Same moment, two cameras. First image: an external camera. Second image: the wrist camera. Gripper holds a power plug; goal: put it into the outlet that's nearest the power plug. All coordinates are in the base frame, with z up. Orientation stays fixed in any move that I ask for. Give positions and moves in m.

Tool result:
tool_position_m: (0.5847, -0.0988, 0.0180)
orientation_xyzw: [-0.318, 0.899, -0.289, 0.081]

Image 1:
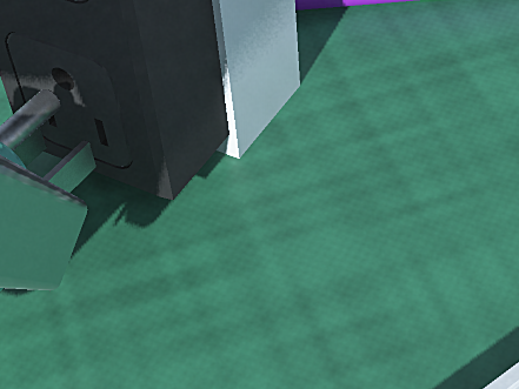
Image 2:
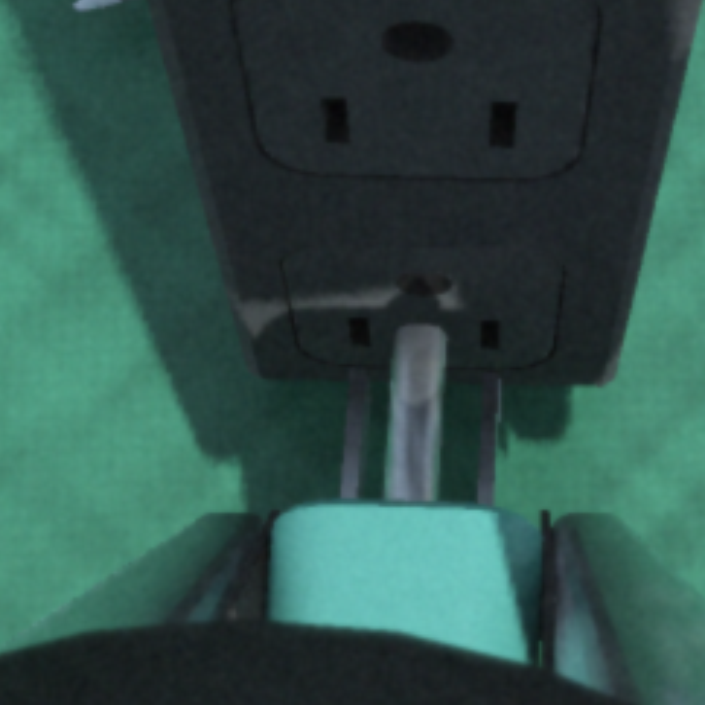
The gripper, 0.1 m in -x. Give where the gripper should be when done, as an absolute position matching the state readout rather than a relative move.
(0.4847, -0.0988, 0.0180)
